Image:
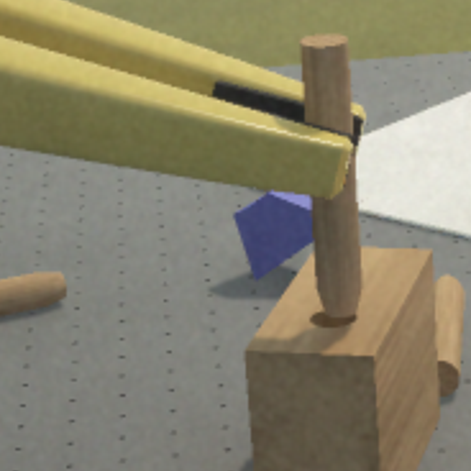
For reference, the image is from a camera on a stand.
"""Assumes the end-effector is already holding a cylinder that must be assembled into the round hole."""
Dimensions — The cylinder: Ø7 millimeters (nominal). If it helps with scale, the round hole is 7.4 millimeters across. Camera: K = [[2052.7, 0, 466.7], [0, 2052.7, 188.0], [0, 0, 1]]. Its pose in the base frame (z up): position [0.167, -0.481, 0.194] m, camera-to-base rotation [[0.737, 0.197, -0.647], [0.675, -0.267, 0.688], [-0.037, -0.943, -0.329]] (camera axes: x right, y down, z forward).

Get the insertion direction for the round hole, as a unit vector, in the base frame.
[0.00, 0.00, -1.00]
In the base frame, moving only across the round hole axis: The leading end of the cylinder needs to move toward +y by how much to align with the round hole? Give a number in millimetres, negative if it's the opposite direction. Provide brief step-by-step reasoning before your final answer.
Move to the right ≈ -1.2 mm, along [0.68, 0.73, 0.00]
Move away from the viewer ≈ 2.5 mm, along [-0.73, 0.68, 0.00]
y: -1.2 × 0.73 + 2.5 × 0.68 = 0.8 mm
=> 0.8
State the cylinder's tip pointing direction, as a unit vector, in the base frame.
[0.00, 0.00, -1.00]
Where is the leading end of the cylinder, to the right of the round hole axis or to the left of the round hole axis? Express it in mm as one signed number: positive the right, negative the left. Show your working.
Tip at (340, 311), round hole at (333, 318)
Gap along the axis ≈ 2.1 mm
Pushed straight in, it lands at (341, 324)
Its miss has a component of 7.7 px to the right
Scale that way ≈ 6.56 px/mm
Offset = 7.7 / 6.56 = 1.2 mm
=> 1.2
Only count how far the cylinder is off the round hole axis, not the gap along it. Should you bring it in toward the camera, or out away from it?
Out away from it
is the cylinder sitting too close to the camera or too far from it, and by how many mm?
too close to the camera, 2.5 mm
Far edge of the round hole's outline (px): (333, 309)
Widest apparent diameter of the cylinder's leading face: 32 px
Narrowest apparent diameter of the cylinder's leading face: 12 px
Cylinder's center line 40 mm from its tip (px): (325, 57)
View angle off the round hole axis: 67°
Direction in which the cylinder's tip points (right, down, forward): [0.04, 0.94, 0.33]
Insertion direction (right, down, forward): [0.04, 0.94, 0.33]
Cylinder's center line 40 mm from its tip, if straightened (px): (325, 57)
